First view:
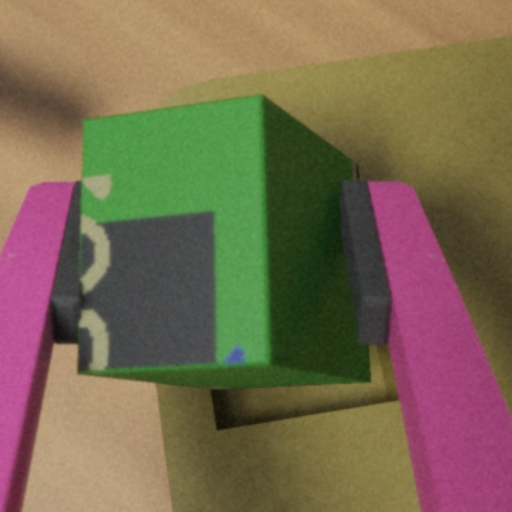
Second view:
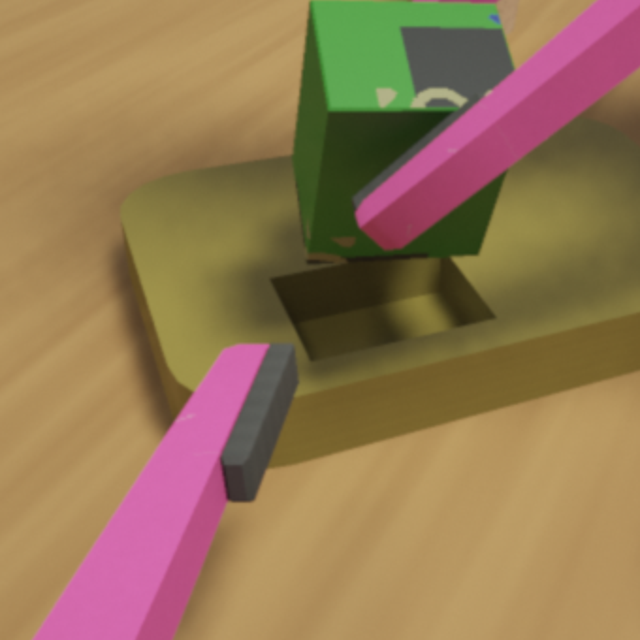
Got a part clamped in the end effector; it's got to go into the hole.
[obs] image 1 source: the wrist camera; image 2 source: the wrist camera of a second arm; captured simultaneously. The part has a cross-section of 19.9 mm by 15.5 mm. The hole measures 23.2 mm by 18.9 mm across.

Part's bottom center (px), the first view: (286, 276)
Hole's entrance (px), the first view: (288, 301)
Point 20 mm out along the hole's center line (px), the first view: (300, 254)
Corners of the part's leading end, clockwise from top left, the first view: (209, 182), (359, 165), (372, 382), (212, 389)
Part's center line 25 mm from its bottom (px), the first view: (171, 233)
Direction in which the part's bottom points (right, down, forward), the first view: [0.40, 0.30, 0.87]
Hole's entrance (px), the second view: (381, 297)
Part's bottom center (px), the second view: (384, 207)
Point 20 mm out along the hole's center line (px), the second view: (377, 154)
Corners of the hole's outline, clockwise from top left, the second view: (269, 278), (440, 243), (497, 318), (310, 362)
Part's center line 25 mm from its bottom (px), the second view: (417, 55)
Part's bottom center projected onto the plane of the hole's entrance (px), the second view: (386, 301)
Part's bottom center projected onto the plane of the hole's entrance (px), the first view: (279, 306)

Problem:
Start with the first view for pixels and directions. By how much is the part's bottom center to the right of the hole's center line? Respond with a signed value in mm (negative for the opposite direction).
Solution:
-1

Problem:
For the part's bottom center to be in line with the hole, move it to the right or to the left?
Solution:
Right

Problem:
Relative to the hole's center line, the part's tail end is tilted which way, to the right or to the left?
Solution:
Left

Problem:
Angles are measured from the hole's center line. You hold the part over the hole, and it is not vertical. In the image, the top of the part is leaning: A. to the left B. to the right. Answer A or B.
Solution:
A

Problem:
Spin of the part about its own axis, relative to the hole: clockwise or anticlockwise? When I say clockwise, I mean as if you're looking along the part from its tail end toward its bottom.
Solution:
Clockwise

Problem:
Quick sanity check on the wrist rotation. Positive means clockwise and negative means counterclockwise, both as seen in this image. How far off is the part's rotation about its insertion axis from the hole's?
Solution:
9°

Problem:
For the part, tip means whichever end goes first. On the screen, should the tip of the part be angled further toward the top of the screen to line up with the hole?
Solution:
No

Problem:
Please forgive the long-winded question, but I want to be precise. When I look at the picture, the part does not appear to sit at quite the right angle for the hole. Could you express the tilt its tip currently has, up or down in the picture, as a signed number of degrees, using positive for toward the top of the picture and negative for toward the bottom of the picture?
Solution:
+5°

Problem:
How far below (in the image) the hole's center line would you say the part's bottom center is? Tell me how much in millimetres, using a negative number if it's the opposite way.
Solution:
0
